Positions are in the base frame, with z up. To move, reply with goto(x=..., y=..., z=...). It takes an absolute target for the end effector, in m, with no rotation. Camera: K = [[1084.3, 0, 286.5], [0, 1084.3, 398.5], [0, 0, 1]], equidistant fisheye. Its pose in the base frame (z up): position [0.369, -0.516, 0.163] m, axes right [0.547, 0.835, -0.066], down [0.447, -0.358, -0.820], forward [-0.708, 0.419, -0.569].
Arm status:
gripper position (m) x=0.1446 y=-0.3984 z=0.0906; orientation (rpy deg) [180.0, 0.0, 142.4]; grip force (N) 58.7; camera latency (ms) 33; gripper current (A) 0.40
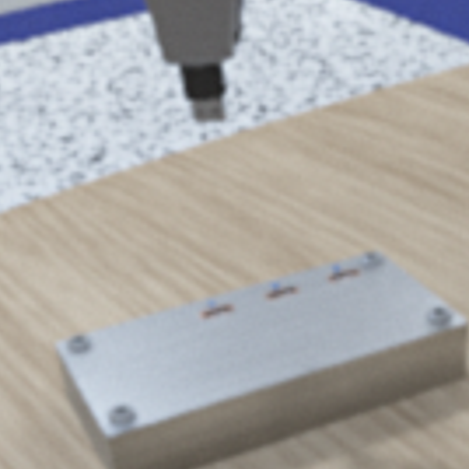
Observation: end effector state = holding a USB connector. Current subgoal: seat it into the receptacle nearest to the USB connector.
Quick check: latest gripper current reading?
0.40 A
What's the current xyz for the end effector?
x=0.1446 y=-0.3984 z=0.0906
